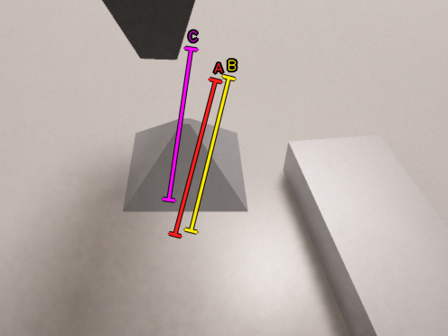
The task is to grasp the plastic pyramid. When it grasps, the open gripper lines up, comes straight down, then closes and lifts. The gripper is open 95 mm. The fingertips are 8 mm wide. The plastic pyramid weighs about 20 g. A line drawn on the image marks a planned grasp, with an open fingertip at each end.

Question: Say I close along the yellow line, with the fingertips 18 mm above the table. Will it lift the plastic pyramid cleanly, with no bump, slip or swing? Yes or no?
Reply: No
